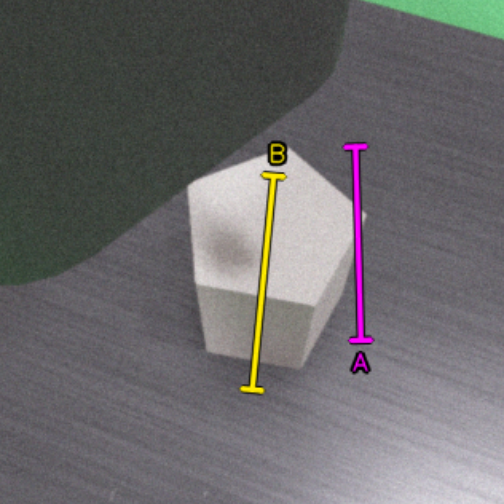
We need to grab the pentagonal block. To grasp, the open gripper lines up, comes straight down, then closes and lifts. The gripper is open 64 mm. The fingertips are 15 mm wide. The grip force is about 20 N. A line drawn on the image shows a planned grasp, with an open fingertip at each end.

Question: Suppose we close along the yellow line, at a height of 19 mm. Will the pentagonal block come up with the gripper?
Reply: Yes.
